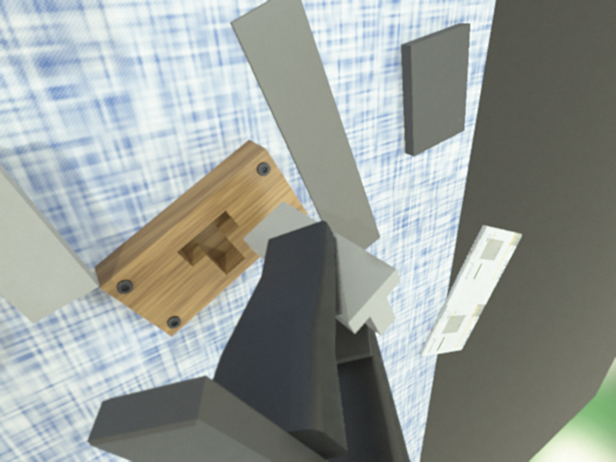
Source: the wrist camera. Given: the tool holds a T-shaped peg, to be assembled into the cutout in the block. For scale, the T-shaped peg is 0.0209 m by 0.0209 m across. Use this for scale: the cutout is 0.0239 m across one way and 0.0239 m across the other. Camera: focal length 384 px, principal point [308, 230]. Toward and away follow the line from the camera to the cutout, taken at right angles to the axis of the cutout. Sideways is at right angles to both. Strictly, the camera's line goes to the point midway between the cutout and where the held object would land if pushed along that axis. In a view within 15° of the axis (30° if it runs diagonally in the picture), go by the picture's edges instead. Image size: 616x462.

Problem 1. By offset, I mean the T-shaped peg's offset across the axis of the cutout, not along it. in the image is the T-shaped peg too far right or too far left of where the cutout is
too far right
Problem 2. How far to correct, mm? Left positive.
19 mm
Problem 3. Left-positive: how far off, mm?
-19 mm
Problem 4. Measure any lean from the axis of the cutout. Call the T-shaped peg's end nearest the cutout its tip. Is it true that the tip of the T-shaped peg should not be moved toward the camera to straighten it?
Yes
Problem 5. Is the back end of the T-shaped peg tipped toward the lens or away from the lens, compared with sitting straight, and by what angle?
Away from the lens, 5°
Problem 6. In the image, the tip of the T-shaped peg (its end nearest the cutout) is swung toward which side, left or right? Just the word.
left
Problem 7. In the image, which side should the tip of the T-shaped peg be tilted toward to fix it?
Right
